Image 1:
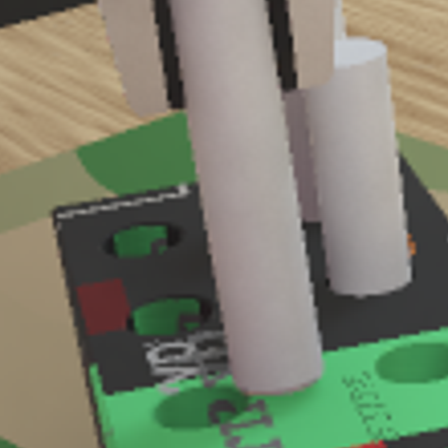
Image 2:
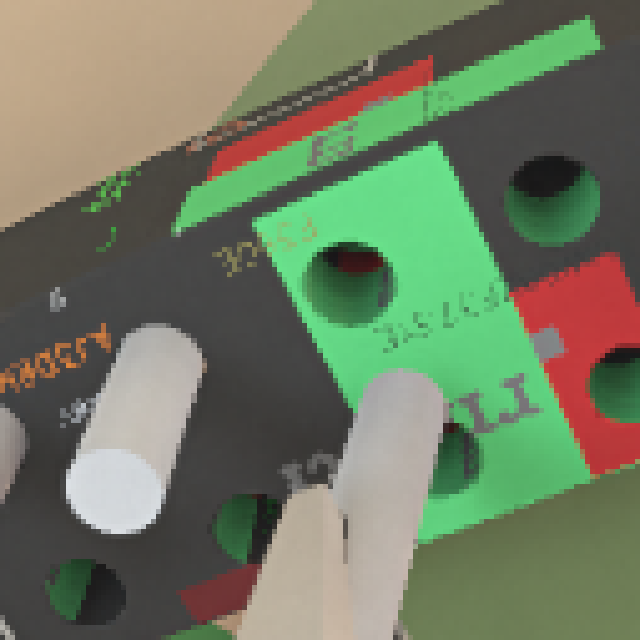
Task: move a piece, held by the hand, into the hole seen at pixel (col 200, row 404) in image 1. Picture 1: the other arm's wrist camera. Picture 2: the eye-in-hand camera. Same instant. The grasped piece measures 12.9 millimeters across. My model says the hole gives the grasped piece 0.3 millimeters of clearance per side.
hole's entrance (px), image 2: (438,460)
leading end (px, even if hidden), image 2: (405,403)
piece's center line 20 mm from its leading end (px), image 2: (384,476)
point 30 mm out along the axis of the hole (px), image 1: (165,209)

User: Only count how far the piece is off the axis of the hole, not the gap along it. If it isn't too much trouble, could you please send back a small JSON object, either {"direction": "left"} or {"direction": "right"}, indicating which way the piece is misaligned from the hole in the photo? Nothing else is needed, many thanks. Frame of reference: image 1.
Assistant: {"direction": "right"}

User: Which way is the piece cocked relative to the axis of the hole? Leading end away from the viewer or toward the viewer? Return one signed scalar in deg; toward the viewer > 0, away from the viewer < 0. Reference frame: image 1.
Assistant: 8

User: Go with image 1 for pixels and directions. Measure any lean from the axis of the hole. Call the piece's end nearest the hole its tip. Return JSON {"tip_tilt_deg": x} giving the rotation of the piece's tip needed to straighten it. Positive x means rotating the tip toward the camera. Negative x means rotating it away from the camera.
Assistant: {"tip_tilt_deg": -8}
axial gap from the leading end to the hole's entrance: 1.0 mm

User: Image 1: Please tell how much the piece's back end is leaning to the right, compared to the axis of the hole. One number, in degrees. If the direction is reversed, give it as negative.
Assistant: -1
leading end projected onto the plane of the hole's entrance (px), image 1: (280,387)
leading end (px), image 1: (279,381)
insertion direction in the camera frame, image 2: [0.05, -0.47, 0.88]
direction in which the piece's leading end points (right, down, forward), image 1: [0.12, 0.93, 0.36]
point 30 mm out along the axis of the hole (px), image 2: (439,569)
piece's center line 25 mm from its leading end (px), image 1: (251,212)
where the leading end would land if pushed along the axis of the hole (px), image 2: (405,400)
